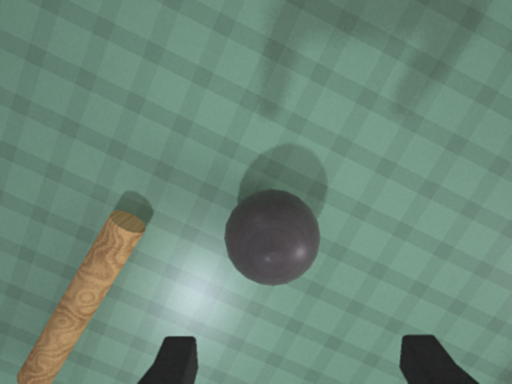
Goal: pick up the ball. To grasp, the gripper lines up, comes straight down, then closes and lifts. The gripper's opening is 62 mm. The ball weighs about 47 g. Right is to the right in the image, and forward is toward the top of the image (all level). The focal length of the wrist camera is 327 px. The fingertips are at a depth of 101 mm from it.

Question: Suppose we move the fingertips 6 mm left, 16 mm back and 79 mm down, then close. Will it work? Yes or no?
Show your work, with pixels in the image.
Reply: Open fingertips: (215, 276) and (327, 275)
Their height above the table: 34 mm
Way in: clear.
The fingers overlap it by 14 mm from their tips.
They meet a corner or a slope.
That's too steep for friction to hold.
Answer: No

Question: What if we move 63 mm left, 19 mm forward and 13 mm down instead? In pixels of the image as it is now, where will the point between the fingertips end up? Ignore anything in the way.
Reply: (108, 273)
